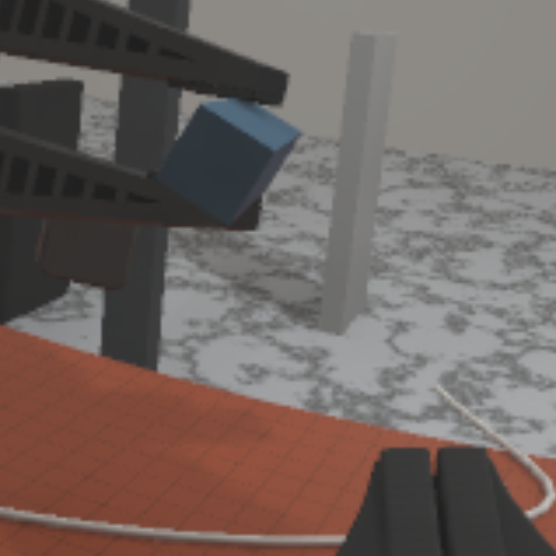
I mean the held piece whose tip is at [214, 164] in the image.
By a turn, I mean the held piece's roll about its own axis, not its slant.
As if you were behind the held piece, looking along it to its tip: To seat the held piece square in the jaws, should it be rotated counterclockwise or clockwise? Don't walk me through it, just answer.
Clockwise
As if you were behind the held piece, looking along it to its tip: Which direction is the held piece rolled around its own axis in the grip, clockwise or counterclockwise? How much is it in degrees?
Counterclockwise, 20°
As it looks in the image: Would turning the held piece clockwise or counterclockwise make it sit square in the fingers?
Counterclockwise
